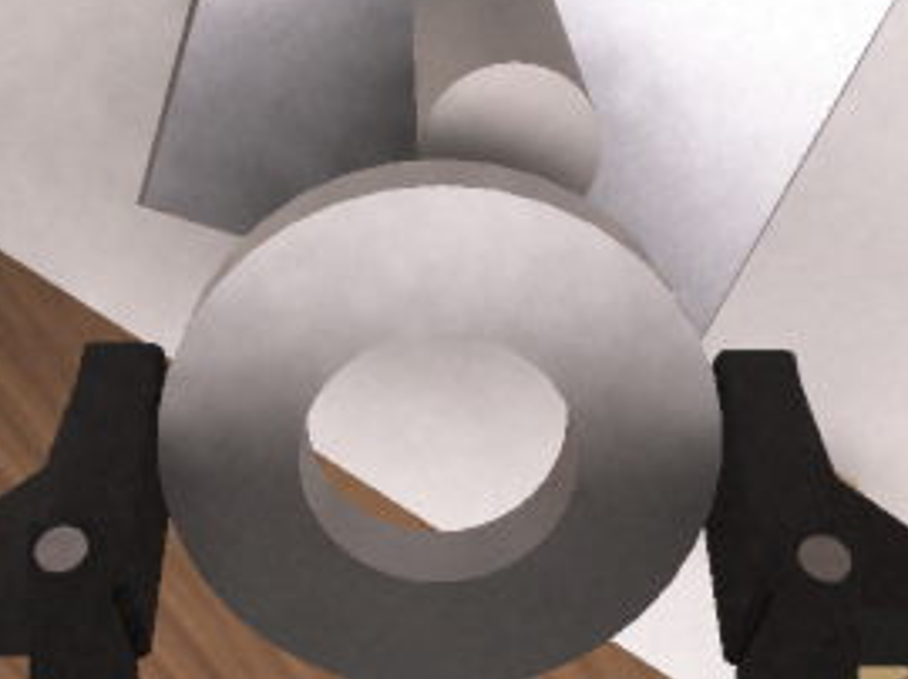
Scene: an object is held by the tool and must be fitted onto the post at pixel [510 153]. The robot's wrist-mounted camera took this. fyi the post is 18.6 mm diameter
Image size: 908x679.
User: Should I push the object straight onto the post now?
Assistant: Not yet. Swing the object's tail end 8.8° farther from the camera, pivoting on its leading end. Move the object 10.4 mm right and 24.1 mm closer to the camera. Then push it straight on.
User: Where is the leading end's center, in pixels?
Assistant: (436, 419)
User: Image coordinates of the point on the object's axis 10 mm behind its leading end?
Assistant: (438, 461)
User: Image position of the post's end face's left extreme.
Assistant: (419, 164)
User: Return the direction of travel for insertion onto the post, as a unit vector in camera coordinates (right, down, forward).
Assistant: [0.00, -0.56, 0.83]
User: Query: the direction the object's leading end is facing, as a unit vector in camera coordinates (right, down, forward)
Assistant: [0.01, -0.43, 0.90]
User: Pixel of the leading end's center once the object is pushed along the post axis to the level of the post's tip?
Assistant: (434, 366)
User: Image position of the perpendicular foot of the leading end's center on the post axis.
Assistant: (518, 196)
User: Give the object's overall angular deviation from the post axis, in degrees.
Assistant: 8.8°
